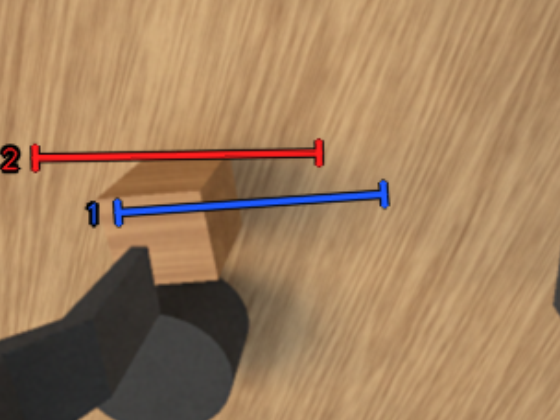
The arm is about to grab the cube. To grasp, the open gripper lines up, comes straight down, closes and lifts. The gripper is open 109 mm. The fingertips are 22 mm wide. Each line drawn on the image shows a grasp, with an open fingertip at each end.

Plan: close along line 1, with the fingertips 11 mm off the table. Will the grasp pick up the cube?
Yes.
